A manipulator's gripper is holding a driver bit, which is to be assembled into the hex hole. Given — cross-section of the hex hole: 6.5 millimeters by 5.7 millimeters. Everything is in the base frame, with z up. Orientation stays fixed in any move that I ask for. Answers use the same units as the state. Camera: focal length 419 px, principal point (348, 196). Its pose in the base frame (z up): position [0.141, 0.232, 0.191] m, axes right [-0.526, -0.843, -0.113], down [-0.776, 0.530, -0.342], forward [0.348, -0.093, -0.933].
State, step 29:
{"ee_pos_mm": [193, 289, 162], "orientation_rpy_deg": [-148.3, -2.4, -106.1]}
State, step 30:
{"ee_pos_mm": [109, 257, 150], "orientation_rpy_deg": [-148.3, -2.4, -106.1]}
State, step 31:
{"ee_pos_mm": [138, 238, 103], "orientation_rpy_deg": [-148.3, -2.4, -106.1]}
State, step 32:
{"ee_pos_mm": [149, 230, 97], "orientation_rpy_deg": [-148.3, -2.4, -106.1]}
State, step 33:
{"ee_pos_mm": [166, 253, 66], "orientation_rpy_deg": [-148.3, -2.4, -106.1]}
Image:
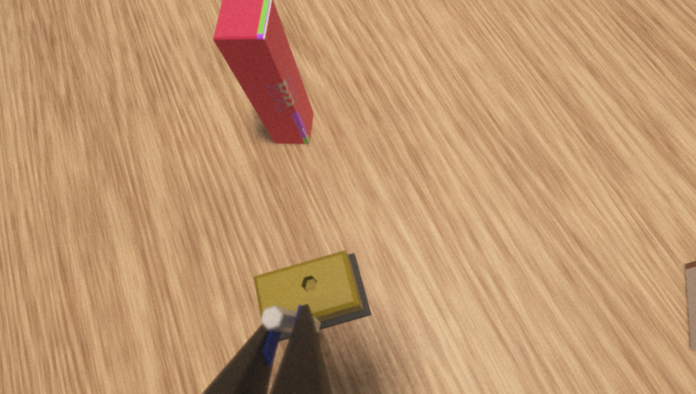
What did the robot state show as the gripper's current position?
[166, 253, 66]
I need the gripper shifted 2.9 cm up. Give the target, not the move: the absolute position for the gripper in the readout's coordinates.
[166, 253, 95]
